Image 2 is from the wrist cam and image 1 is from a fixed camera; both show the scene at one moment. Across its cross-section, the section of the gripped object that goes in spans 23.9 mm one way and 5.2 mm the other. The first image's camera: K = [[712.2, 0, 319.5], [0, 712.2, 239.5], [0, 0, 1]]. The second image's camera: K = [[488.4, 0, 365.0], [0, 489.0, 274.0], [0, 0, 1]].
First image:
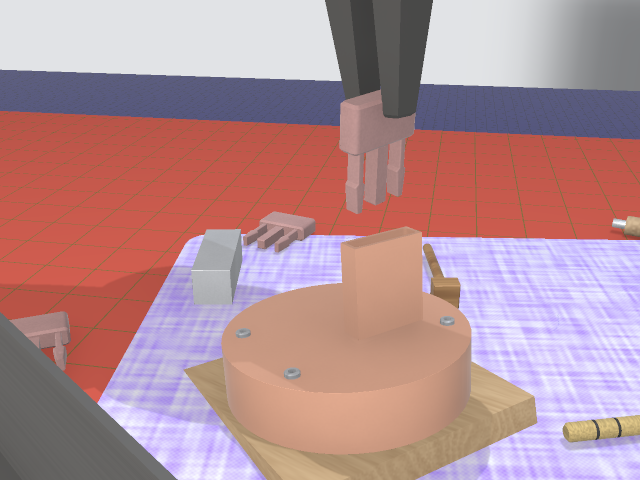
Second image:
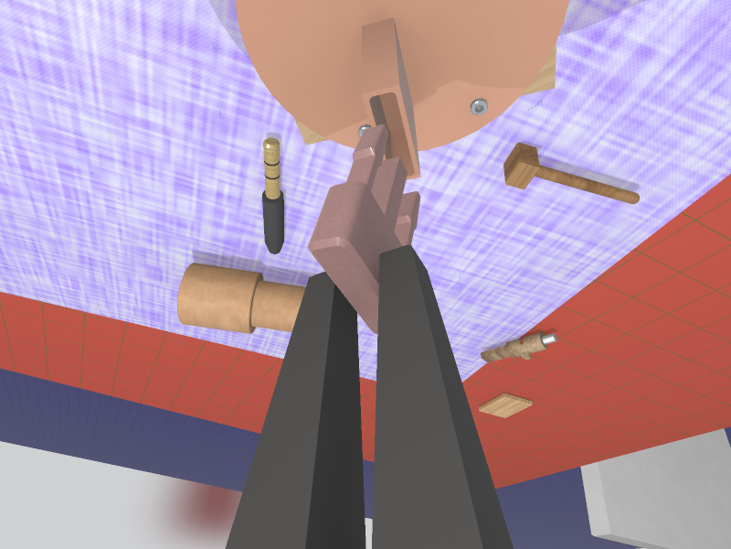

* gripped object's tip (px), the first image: (374, 201)
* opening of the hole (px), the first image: (381, 237)
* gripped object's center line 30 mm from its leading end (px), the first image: (378, 114)
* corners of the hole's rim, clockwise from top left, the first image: (345, 242), (405, 227), (416, 232), (355, 247)
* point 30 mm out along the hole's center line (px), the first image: (378, 149)
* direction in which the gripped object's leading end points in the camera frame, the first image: [0.00, 0.87, 0.49]
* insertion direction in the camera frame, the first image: [0.06, 0.95, 0.31]
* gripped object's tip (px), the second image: (393, 165)
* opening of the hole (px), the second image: (393, 139)
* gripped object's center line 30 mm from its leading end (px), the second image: (367, 267)
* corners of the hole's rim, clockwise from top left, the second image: (368, 97), (395, 91), (415, 174), (391, 179)
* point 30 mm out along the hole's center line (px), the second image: (398, 227)
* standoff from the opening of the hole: 12.9 mm
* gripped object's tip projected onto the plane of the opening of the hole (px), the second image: (391, 131)
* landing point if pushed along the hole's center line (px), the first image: (375, 238)

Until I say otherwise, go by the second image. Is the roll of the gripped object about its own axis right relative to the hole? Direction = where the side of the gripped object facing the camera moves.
no

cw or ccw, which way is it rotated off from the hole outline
ccw

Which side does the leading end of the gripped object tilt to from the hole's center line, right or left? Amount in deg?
right, 12 degrees

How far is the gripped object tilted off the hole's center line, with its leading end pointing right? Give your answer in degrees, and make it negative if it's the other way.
12

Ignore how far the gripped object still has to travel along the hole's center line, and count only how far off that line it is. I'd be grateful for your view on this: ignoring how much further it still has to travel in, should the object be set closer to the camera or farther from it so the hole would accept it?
farther

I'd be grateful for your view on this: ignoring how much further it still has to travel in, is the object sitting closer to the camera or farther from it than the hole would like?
closer

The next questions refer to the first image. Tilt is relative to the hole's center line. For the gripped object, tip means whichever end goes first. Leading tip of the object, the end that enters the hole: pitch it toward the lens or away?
Toward the lens

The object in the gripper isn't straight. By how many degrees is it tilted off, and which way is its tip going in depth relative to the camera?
11°, tip away from the camera

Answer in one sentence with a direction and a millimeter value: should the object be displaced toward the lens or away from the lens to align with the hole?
It should be displaced 1.2 mm away from the lens.

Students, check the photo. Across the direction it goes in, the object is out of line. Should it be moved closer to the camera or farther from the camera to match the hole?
Farther
